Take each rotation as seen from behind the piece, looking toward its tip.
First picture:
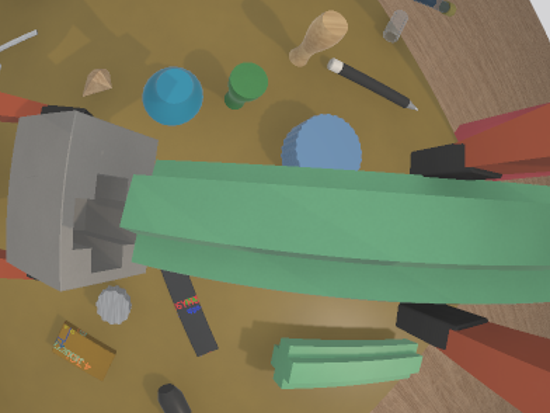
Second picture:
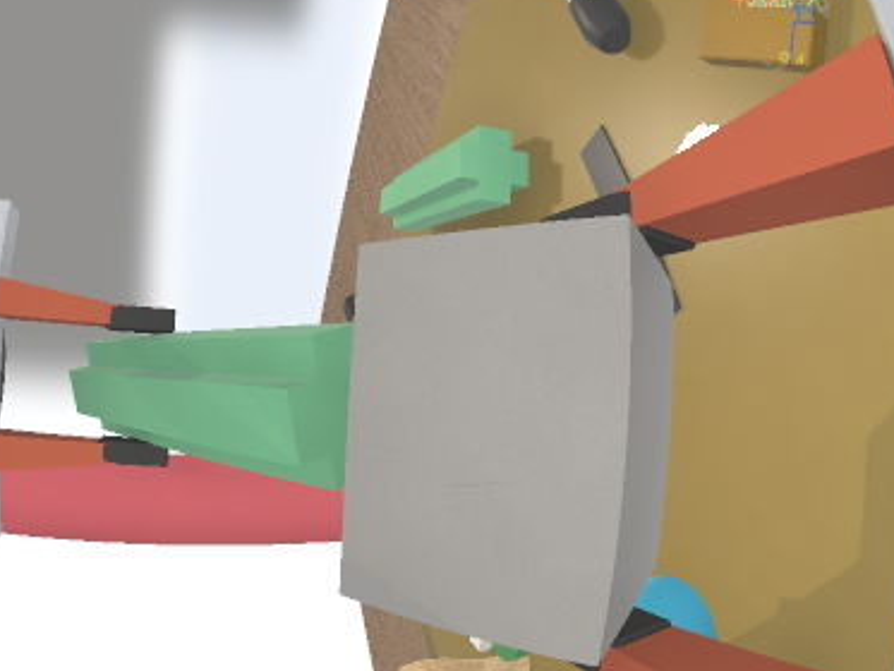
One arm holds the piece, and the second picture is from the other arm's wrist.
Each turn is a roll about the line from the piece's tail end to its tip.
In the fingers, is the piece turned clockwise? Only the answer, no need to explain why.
yes
